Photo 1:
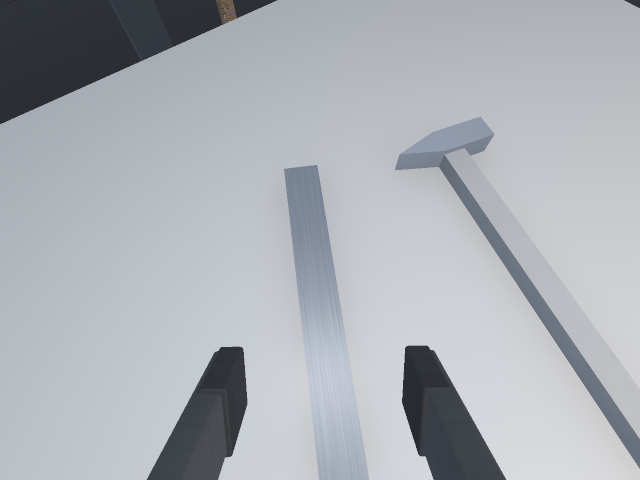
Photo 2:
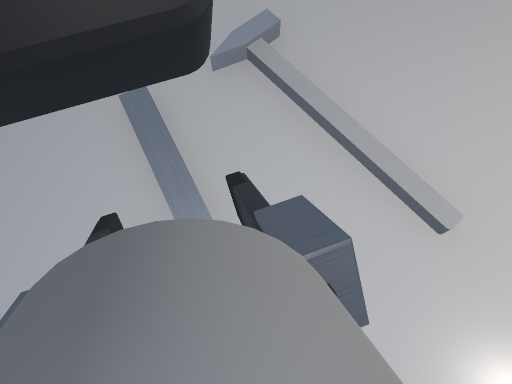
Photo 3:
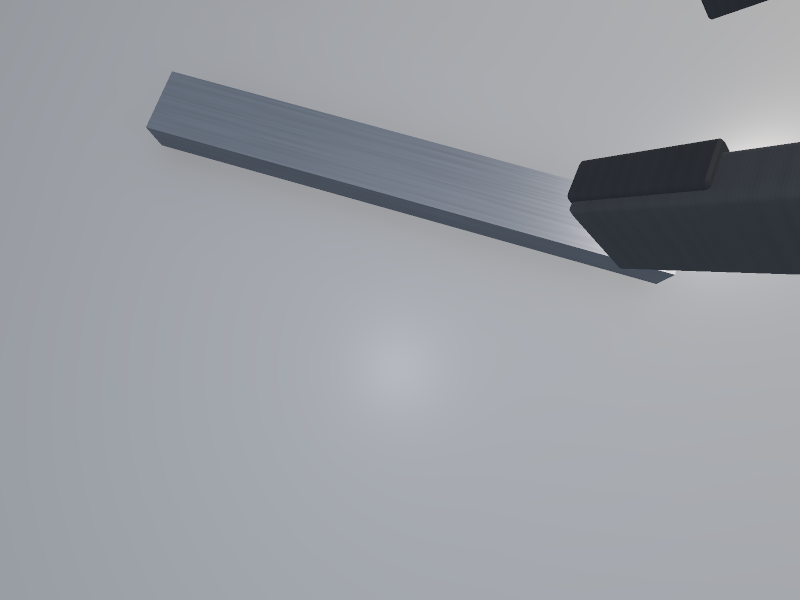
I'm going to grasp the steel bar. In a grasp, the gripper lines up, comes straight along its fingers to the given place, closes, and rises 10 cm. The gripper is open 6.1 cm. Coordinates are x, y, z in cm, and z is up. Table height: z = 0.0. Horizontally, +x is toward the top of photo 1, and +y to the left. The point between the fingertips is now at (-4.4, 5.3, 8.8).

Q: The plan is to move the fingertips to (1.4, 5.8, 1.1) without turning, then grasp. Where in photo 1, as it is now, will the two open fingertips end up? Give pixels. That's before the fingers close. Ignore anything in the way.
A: (270, 290) and (362, 289)

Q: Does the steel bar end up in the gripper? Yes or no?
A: Yes
